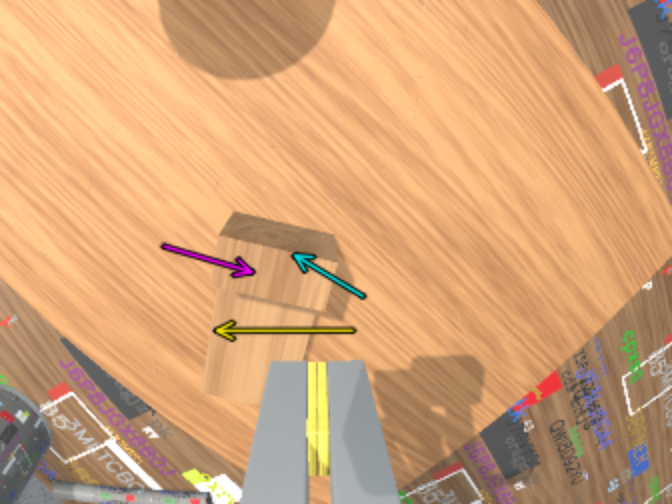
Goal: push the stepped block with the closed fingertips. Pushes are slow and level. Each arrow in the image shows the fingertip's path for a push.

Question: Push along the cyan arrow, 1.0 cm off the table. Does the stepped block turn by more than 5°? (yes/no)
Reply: yes
